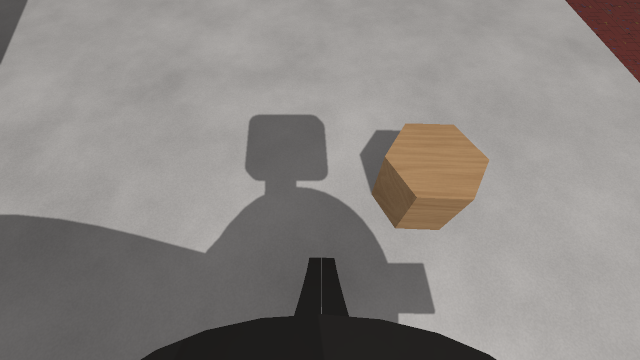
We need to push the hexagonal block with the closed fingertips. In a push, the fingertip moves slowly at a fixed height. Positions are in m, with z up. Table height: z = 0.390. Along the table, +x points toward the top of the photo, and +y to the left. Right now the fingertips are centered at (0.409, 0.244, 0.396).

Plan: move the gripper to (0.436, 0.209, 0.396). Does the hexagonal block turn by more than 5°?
No
